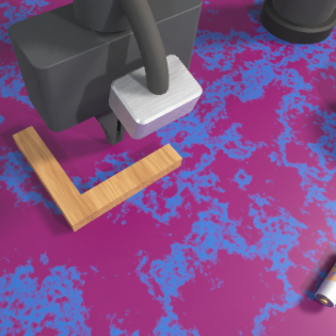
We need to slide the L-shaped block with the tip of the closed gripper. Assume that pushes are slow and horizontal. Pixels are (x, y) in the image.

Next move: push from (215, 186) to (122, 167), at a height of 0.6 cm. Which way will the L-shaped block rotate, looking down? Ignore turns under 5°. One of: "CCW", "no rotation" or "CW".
CCW
